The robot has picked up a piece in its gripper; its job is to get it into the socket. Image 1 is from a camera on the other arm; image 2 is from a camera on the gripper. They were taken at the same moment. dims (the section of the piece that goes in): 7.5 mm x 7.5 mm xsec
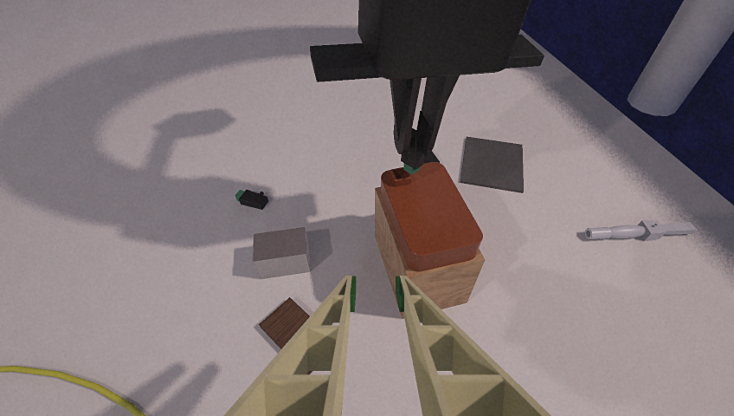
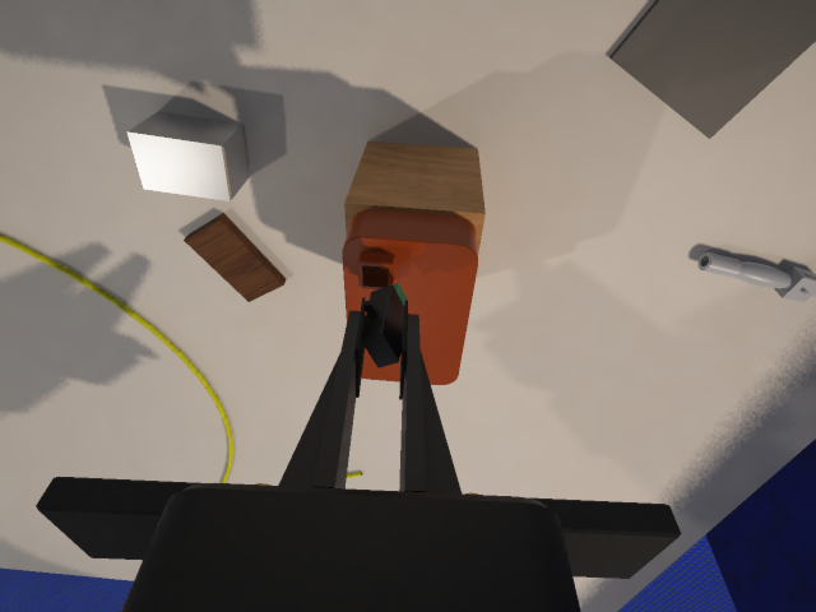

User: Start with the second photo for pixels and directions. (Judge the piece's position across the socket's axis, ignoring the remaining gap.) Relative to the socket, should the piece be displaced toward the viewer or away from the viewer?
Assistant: Toward the viewer

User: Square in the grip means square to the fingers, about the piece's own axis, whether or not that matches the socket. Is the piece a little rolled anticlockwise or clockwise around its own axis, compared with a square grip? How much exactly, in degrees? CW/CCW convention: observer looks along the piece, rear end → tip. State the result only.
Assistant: 29° anticlockwise

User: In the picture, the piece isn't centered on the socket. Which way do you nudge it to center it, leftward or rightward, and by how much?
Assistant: Leftward, 7 mm

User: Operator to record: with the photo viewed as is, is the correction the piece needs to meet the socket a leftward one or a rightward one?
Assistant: Leftward

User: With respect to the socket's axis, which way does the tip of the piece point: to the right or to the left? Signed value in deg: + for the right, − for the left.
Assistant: 3

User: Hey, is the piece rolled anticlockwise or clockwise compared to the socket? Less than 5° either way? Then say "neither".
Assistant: anticlockwise

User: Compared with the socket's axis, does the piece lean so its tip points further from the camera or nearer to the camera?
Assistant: further

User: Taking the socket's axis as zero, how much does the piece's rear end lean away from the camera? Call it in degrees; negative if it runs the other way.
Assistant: -6
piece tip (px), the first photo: (412, 169)
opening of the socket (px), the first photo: (400, 173)
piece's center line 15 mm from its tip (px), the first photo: (412, 150)
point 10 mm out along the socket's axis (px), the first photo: (401, 161)
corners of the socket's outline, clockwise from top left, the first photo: (392, 170), (405, 167), (409, 176), (396, 179)
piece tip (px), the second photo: (392, 294)
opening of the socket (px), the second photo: (375, 276)
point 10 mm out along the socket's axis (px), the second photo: (371, 296)
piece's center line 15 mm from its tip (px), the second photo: (386, 323)
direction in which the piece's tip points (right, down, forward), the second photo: [0.10, -0.57, 0.82]
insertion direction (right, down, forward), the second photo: [0.07, -0.65, 0.76]
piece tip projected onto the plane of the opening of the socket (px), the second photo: (394, 285)
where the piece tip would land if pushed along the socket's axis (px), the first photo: (411, 174)

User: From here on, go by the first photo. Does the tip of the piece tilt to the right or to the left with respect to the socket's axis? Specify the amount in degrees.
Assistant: 4° right

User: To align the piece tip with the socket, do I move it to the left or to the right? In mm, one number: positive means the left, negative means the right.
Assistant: 7

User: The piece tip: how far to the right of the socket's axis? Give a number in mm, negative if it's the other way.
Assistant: 7
